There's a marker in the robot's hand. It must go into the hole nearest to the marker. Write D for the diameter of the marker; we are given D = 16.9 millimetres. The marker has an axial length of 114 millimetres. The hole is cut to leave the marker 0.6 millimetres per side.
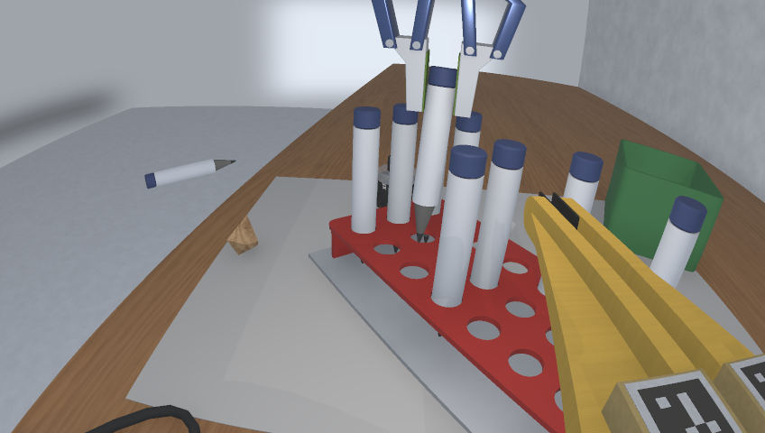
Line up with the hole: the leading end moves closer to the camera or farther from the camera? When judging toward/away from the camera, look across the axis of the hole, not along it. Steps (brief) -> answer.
Leading end at [418, 241], hole at [423, 235]
Gap along the axis ≈ 0.2 mm
Pushed straight in, it lands at [418, 242]
Its miss has a component of 6.8 px closer to the camera
Scale that way ≈ 0.74 px/mm
Offset = 6.8 / 0.74 = 9.2 mm
Answer: farther
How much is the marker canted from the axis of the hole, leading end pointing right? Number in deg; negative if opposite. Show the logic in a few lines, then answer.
Leading end at [418, 241]
50 mm back along its center line: [429, 170]
If it were straight, that would be at [425, 172]
The difference has a component of 3.7 px right
At about 1.61 px/mm, that's 3.7 / 1.61 = 2.3 mm
Its upper end leans asin(2.3 / 50) = 3° that way, so its leading end points left
Answer: -3
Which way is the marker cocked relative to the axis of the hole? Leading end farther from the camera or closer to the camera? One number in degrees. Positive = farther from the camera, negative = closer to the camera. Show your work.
Leading end at [418, 241]
50 mm back along its center line: [429, 170]
If it were straight, that would be at [425, 172]
The difference has a component of 2.2 px farther from the camera
At about 0.56 px/mm, that's 2.2 / 0.56 = 3.9 mm
Its upper end leans asin(3.9 / 50) = 4° that way, so its leading end points closer to the camera
Answer: -4
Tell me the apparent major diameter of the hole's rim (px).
26
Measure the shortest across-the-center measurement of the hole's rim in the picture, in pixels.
13
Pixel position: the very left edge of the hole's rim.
[409, 234]
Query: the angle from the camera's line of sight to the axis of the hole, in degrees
60
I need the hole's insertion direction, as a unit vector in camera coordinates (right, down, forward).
[-0.05, 0.88, 0.47]
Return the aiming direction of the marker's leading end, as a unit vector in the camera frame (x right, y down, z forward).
[-0.10, 0.91, 0.41]
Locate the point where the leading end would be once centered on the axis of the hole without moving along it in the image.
[423, 235]
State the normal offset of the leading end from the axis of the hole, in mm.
9.5
